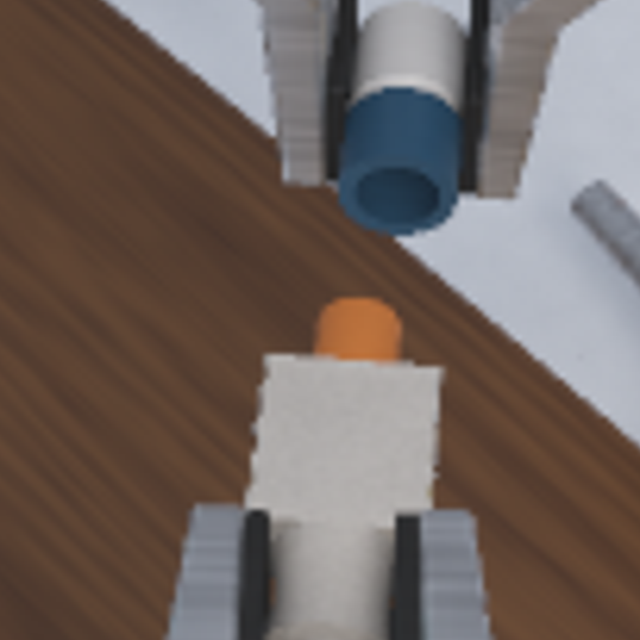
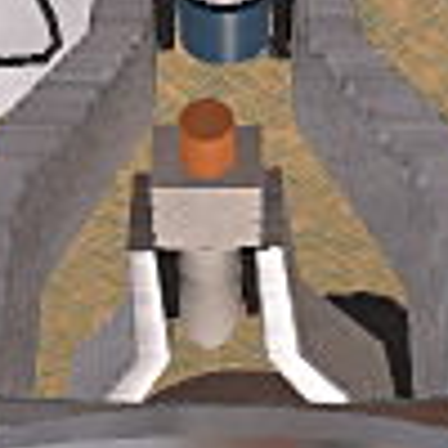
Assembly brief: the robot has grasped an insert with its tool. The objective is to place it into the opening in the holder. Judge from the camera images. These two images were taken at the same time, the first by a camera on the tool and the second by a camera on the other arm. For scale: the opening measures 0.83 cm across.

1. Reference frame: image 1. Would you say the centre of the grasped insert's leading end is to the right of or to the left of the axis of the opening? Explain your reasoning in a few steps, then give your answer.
Leading end at (359, 322), opening at (397, 196)
Gap along the axis ≈ 17.0 mm
Pushed straight in, it lands at (374, 185)
Its miss has a component of 24.5 px left
Scale that way ≈ 10.38 px/mm
Offset = 24.5 / 10.38 = 2.4 mm
So: Left
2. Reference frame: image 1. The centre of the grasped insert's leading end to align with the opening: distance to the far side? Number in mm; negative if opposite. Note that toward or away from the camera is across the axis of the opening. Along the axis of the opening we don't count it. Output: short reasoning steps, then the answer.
Image 1: leading end at (359, 322), opening at (397, 196)
Image 2: leading end at (206, 119), opening at (223, 28)
Let g be the gap along the axis, d the offset away from image 1's camera, and s the offset to the right in image 1
s ≈ -2.4 mm
In image 1 it looks 11.7 mm out along the axis: 0.74 g + 0.67 d + 0.01 s = 11.7
In image 2 it looks 12.0 mm out along the axis: 0.65 g - 0.76 d - 0.02 s = 12.0
Solving: g = 17.0 mm, d = -1.2 mm
So: 1.2
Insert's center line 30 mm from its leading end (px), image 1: (330, 608)
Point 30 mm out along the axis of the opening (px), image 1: (374, 449)
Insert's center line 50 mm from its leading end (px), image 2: (209, 300)
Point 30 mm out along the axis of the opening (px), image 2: (223, 166)
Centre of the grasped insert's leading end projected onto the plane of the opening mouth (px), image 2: (204, 36)
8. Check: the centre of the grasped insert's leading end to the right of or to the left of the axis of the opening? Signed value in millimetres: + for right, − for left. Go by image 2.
-2.3
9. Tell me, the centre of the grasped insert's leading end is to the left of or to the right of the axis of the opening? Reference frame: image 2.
Left
